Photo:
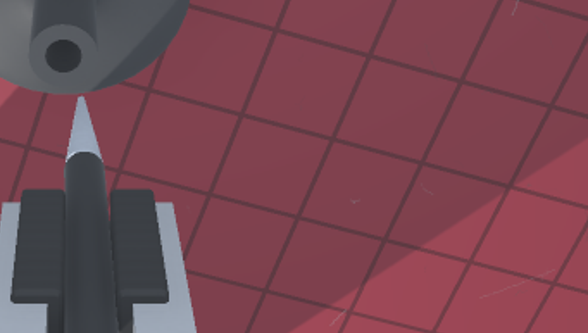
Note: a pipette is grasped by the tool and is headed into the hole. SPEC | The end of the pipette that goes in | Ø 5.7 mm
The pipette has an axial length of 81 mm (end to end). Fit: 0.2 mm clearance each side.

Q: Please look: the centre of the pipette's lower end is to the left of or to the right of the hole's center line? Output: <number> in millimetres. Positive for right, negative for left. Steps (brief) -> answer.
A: Tip at [81, 99], hole at [63, 56]
Gap along the axis ≈ 0.2 mm
Pushed straight in, it lands at [81, 98]
Its miss has a component of 18.0 px right
Scale that way ≈ 5.92 px/mm
Offset = 18.0 / 5.92 = 3.0 mm
So: 3.0

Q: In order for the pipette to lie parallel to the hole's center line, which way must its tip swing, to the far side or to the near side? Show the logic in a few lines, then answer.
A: If it were straight, the pipette would be seen about 29° from end-on
It's seen about 24° from end-on
Its back end leans 29 - 24 = 5° to the near side, so its tip points to the far side
So: Near side

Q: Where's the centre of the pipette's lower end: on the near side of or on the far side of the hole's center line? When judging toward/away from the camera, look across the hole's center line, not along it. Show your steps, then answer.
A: Tip at [81, 99], hole at [63, 56]
Gap along the axis ≈ 0.2 mm
Pushed straight in, it lands at [81, 98]
Its miss has a component of 42.4 px to the far side
Scale that way ≈ 5.29 px/mm
Offset = 42.4 / 5.29 = 8.0 mm
So: Far side

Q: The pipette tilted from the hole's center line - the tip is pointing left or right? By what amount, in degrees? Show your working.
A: Tip at [81, 99]
50 mm back along its center line: [88, 269]
If it were straight, that would be at [83, 299]
The difference has a component of 5.3 px right
At about 8.18 px/mm, that's 5.3 / 8.18 = 0.6 mm
Its back end leans asin(0.6 / 50) = 1° that way, so its tip points left
So: 1 deg left

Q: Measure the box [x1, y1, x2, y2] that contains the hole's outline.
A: [45, 39, 81, 72]

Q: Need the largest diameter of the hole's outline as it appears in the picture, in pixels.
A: 37

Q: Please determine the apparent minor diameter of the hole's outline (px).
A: 33

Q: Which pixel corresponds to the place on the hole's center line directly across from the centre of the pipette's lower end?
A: [63, 56]
